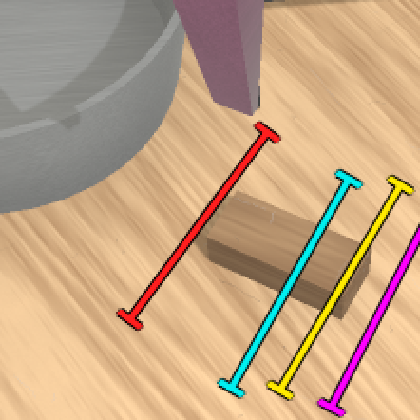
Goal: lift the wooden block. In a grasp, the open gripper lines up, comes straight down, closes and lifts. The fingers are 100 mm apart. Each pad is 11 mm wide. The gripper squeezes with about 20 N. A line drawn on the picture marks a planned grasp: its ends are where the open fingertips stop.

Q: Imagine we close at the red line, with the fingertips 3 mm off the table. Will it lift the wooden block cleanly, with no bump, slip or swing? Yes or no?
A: No
